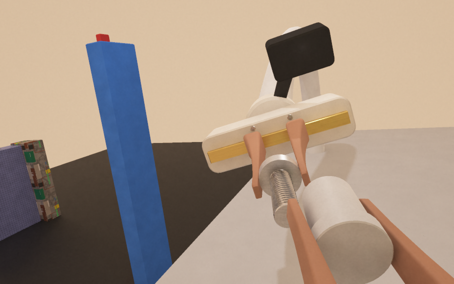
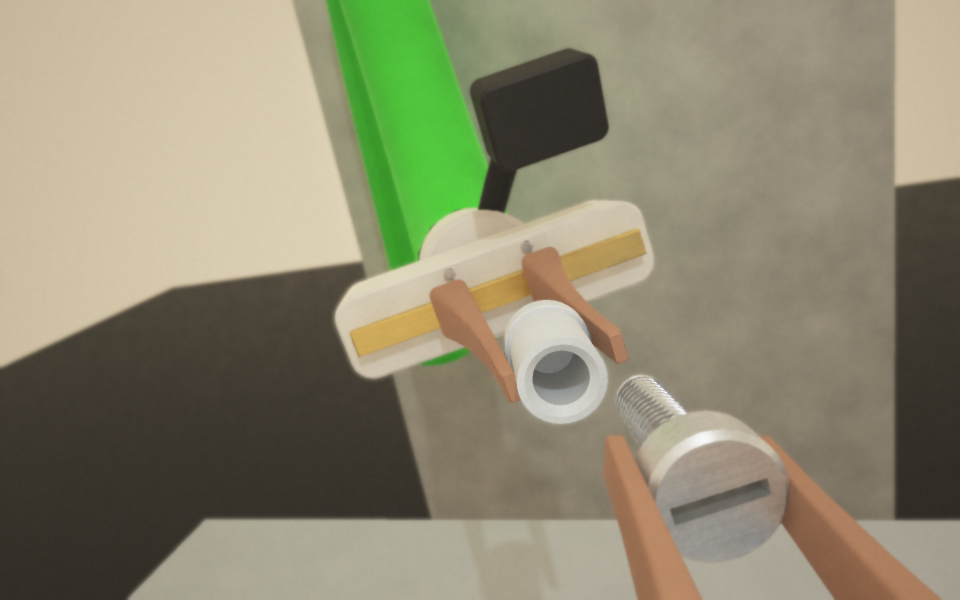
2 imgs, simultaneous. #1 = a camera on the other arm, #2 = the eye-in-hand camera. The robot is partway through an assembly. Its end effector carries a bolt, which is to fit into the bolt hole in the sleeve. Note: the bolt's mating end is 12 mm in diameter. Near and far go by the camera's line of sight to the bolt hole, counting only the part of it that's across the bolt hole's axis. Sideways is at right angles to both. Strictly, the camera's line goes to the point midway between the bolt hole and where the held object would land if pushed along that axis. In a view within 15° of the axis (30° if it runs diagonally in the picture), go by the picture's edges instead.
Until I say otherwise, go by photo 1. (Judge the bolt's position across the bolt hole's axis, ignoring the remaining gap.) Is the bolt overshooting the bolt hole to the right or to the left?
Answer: left
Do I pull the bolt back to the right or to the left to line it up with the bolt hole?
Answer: right
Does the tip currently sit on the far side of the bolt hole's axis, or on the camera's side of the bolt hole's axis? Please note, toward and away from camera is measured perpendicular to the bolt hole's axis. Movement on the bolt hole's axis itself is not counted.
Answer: far side
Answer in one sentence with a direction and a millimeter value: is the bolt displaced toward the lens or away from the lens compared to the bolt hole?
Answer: It is displaced 4 mm away from the lens.
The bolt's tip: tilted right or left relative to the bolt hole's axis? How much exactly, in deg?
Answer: right, 1 degree
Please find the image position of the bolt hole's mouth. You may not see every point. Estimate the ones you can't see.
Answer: (327, 198)
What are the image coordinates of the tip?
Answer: (287, 216)
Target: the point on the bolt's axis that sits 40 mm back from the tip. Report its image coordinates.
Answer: (279, 176)
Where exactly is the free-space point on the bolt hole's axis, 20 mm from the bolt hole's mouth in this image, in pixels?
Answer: (318, 177)
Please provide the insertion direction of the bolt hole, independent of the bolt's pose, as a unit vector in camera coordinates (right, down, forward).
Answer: [-0.10, 0.32, -0.94]
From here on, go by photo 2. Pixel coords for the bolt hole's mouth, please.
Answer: (562, 381)
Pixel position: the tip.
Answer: (639, 398)
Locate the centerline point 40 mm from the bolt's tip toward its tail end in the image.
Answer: (708, 485)
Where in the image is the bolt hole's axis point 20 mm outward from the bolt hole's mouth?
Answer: (576, 415)
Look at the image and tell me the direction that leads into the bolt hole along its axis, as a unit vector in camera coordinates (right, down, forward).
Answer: [-0.01, -0.20, 0.98]
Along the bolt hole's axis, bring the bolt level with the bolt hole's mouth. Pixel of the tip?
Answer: (639, 398)
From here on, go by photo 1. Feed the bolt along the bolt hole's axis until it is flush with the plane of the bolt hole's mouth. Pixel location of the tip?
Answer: (287, 217)
